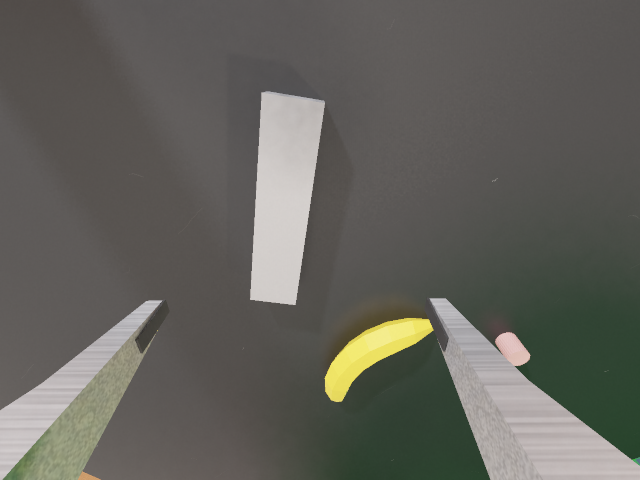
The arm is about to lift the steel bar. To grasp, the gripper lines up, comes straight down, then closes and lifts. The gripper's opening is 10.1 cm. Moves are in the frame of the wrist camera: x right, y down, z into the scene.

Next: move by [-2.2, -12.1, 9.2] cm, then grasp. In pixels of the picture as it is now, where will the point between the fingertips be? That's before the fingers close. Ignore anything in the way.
[274, 102]

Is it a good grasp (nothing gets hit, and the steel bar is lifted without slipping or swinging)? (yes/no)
no
